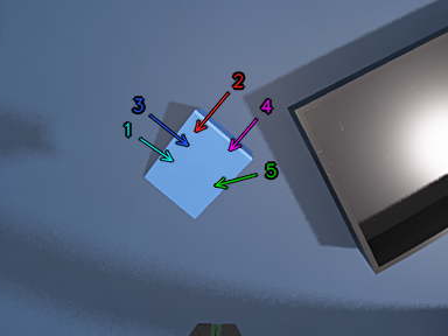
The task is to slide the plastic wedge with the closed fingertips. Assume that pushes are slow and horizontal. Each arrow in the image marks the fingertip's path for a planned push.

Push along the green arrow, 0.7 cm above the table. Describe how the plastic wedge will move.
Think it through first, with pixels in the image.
The push goes from (256, 174) to (216, 185).
In the image, it goes mostly left.
The center of mass is at (204, 156).
The push's line passes below the center of mass.
Pushing left, below the center of mass, turns it clockwise.
Answer: It slides, and turns clockwise by about 20° (seen from above).
